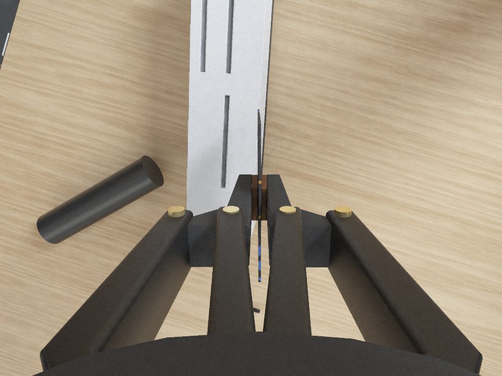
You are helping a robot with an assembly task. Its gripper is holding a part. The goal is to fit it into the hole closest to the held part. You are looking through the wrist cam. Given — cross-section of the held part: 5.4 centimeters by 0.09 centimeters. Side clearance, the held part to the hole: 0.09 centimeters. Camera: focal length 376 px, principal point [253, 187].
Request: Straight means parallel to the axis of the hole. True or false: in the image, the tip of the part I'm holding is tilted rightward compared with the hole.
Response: False

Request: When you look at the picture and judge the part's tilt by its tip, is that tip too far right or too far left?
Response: The tip is too far left.

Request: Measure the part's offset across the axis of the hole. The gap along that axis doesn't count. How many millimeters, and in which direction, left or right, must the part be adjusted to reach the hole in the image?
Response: 22.3 mm, left

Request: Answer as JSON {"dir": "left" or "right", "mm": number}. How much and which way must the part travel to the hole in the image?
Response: {"dir": "left", "mm": 22.3}

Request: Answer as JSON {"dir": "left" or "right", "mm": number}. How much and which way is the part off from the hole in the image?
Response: {"dir": "right", "mm": 22.3}

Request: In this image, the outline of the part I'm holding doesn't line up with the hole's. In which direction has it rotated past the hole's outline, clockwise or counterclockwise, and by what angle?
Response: Counterclockwise, 4°.

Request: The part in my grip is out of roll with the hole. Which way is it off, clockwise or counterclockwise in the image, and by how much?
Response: Counterclockwise, by 4°.

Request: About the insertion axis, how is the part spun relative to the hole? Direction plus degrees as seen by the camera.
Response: CCW 4°

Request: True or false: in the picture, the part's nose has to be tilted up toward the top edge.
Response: False

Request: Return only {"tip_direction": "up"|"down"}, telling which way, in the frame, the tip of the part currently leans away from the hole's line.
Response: {"tip_direction": "up"}

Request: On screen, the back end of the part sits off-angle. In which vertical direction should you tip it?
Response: Up

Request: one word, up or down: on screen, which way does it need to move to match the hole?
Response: up

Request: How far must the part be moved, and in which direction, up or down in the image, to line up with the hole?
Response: 6.7 mm up
